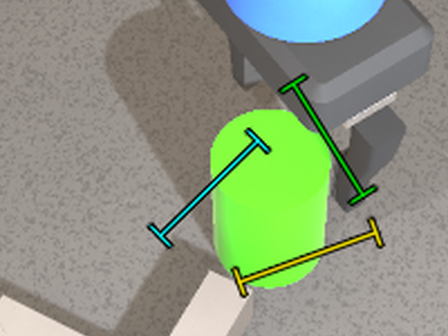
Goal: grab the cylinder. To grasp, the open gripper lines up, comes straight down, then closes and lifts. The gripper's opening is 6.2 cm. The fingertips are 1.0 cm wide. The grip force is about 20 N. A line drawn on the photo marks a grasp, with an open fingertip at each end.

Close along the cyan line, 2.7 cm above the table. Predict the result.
A finger catches its edge, and pushes it aside.
